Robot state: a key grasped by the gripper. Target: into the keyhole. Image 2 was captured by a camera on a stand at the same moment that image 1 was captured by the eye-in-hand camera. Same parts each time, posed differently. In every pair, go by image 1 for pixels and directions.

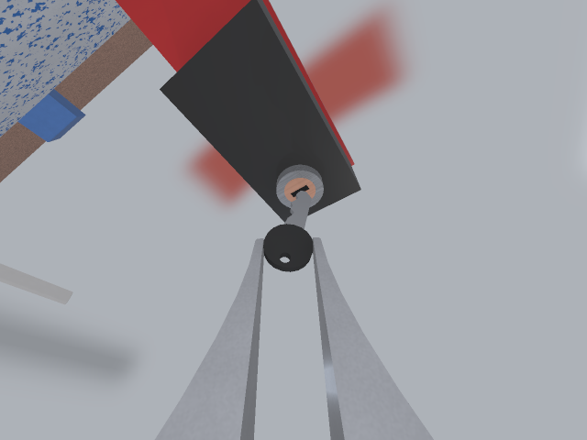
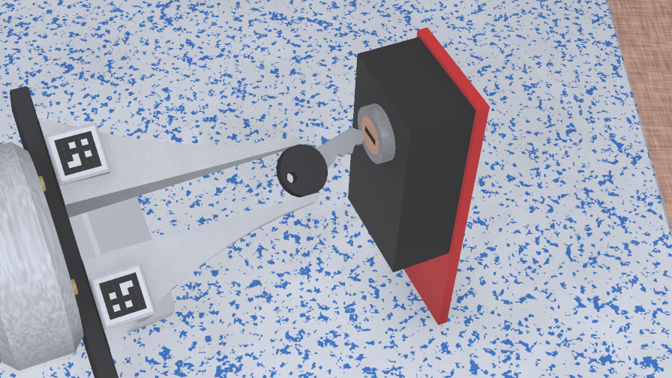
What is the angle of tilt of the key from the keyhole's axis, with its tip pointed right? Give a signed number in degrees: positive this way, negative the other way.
15
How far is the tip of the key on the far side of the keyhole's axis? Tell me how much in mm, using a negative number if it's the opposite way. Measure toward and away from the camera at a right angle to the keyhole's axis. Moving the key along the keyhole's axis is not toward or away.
-1
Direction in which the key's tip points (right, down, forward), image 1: [0.22, -0.77, 0.60]

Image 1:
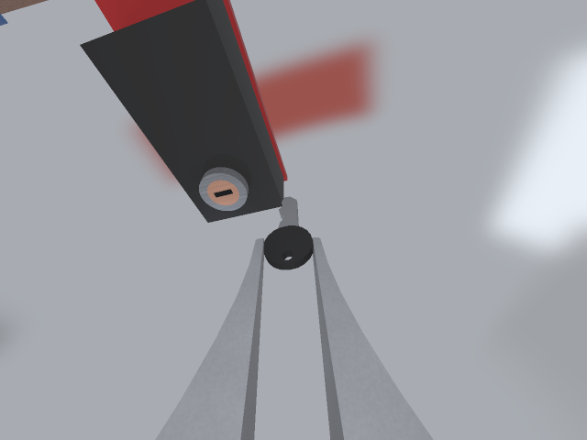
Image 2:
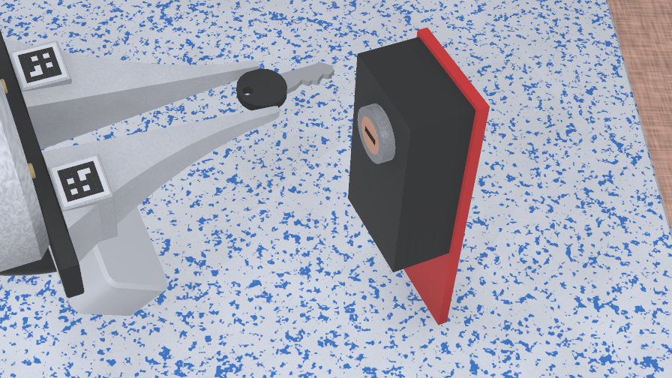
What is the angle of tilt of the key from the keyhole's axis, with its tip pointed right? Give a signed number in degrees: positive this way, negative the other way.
0
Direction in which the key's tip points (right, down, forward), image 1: [-0.02, -0.68, 0.73]
